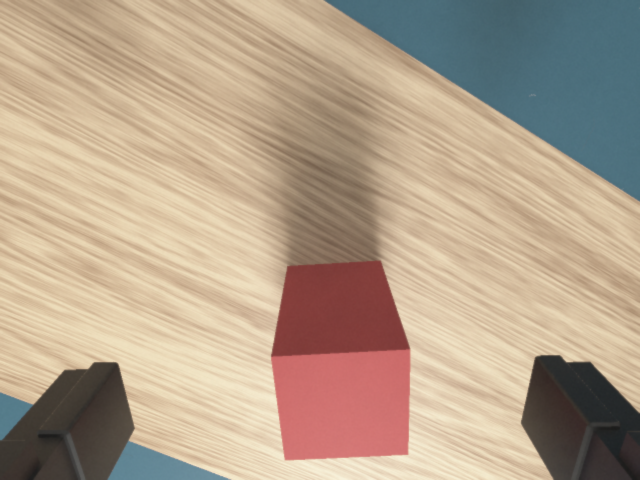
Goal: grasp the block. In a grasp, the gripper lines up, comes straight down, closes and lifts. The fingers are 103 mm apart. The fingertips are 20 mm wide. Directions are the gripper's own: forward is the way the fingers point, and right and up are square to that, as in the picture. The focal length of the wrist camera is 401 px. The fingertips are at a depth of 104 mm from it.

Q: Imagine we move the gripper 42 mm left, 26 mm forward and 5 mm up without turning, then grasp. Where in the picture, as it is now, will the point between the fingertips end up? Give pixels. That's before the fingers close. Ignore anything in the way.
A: (192, 322)

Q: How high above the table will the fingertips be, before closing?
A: 43 mm

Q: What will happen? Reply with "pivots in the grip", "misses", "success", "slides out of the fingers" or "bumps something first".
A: bumps something first
